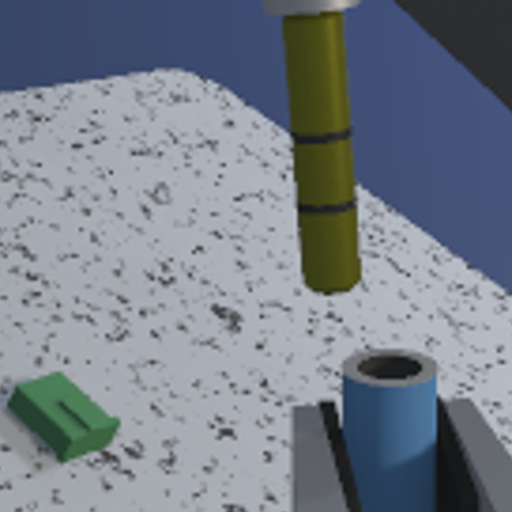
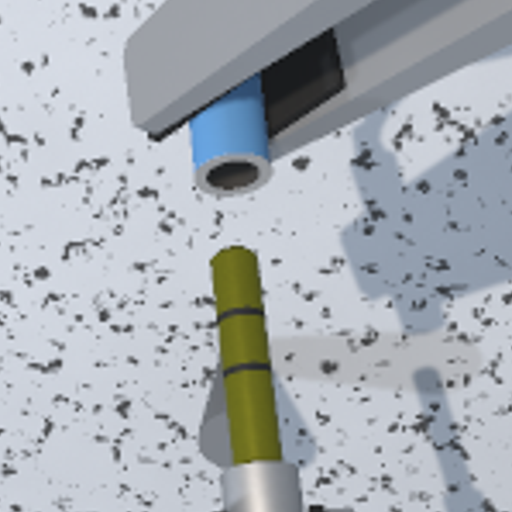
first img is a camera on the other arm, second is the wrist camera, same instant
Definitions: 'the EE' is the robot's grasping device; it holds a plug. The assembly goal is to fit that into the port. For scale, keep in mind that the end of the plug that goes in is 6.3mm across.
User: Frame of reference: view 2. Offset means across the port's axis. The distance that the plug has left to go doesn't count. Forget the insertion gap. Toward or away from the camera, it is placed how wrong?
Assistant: Too far away from the camera
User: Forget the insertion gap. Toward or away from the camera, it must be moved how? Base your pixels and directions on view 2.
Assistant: Toward the camera
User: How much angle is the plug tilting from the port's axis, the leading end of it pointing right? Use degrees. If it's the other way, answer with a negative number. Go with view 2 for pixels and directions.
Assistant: 0
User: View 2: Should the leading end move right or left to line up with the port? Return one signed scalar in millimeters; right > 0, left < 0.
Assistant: 1.1
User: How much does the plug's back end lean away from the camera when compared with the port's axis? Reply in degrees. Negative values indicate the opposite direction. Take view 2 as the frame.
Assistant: 4
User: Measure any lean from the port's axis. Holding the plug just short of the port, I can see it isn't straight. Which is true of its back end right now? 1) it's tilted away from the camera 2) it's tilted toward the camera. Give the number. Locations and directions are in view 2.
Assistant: 1
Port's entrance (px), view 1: (389, 367)
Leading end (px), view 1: (332, 288)
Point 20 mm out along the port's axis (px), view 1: (391, 183)
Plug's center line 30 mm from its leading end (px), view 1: (311, 6)
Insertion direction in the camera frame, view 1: [0.03, 0.94, 0.33]
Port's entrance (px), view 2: (233, 175)
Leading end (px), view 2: (233, 252)
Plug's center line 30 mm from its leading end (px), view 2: (259, 472)
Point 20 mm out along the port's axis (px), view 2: (249, 315)
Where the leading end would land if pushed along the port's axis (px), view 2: (228, 206)
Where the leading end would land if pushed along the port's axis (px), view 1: (333, 349)
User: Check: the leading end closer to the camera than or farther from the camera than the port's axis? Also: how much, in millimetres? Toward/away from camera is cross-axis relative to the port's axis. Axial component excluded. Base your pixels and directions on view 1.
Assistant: Farther, 5.1 mm
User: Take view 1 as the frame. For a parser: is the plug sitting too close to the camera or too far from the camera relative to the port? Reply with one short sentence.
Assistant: It is too far from the camera.
